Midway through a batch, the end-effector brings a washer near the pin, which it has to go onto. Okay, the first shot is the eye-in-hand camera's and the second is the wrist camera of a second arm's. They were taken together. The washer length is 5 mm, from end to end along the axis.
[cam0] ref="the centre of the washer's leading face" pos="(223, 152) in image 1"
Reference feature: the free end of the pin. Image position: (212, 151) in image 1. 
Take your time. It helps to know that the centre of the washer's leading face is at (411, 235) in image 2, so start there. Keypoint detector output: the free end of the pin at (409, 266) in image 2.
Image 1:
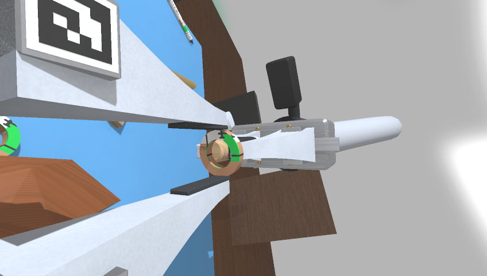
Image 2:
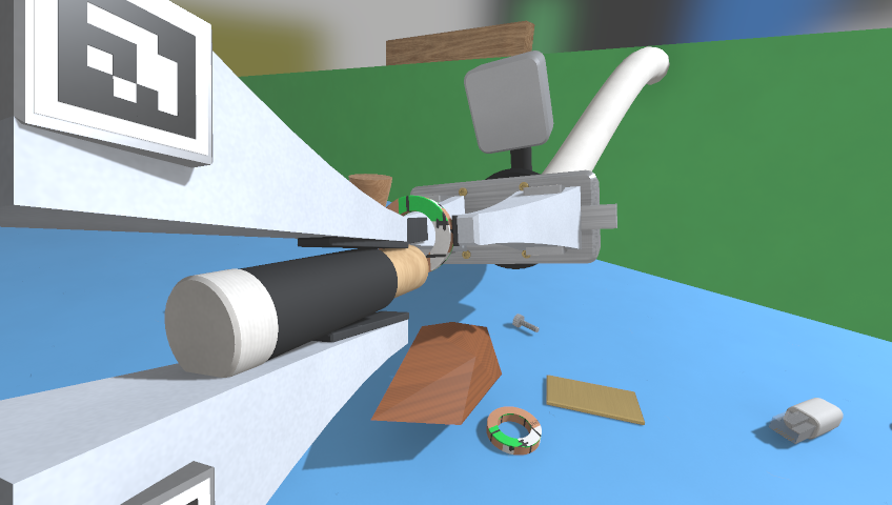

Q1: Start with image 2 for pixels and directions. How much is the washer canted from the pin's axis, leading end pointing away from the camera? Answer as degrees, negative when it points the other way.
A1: -8

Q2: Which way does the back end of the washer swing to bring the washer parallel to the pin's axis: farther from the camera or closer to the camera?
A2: closer

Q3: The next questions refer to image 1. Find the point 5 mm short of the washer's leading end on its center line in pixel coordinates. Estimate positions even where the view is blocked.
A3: (218, 153)

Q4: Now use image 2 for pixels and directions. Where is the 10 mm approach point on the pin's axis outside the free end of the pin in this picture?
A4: (424, 262)

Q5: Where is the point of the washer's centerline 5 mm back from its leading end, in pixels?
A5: (417, 235)

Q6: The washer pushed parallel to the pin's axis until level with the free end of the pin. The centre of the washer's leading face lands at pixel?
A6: (406, 236)

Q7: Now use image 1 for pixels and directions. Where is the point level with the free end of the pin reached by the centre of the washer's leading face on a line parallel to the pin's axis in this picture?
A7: (226, 151)
